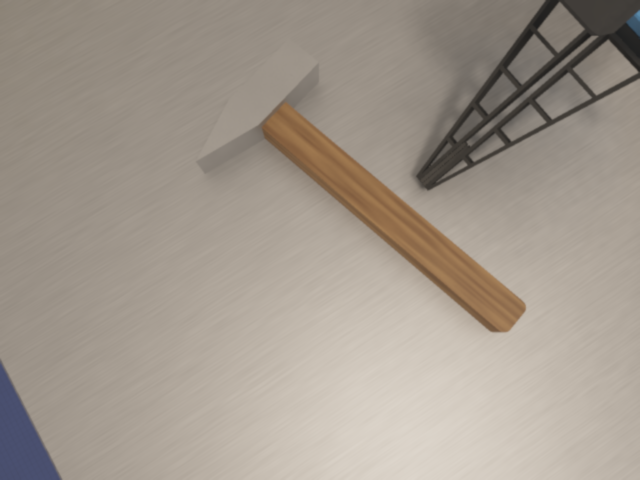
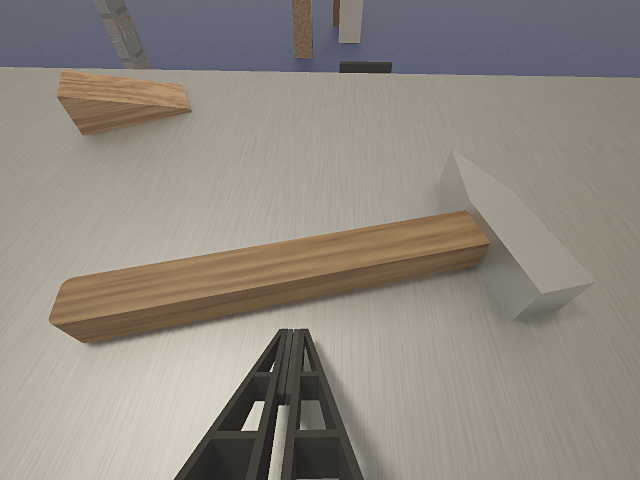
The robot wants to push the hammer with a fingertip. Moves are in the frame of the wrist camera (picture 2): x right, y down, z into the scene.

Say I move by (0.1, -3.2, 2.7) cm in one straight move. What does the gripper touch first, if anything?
The hammer
